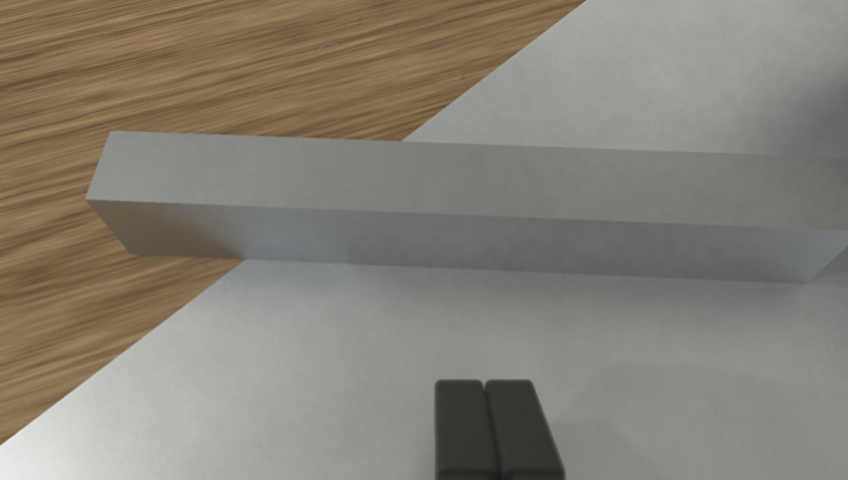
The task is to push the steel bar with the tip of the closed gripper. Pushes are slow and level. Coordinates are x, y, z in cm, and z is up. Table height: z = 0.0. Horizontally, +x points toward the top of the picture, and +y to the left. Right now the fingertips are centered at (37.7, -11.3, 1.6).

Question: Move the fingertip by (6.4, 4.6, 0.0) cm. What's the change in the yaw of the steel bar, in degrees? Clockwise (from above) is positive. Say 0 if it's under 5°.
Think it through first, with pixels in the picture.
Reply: The push goes from (483, 435) to (288, 176).
In the picture, it goes mostly up.
The center of mass is at (464, 208). Projected to the push's height, it's at (464, 203).
The push's line passes left of the center of mass.
Pushing up, left of the center of mass, turns it clockwise.
Answer: 15

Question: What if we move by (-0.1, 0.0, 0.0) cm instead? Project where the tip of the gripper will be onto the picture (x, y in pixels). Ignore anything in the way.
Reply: (483, 441)
